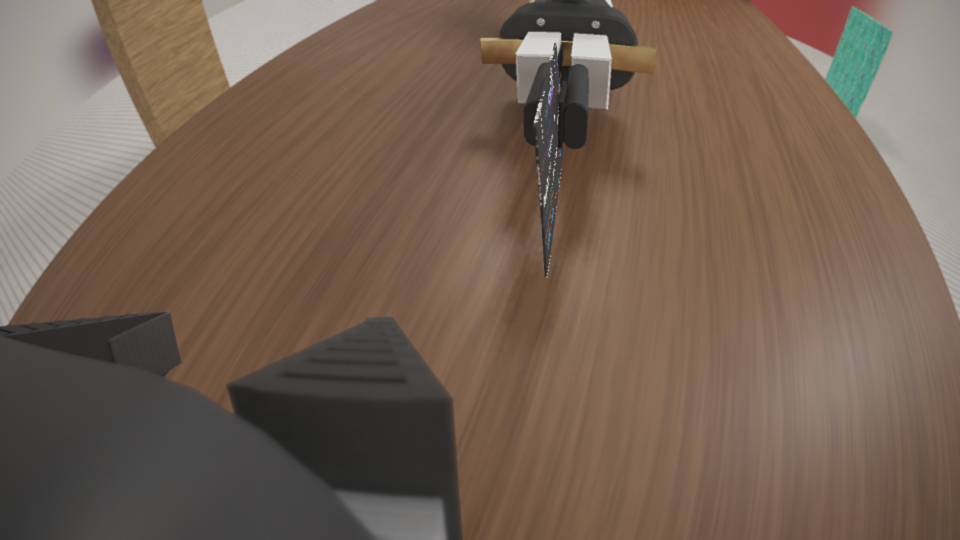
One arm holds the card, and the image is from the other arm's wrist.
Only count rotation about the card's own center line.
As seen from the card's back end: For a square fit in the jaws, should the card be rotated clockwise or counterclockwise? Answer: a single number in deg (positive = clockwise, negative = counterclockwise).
-4
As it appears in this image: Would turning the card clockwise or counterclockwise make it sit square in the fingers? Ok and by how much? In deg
4° clockwise
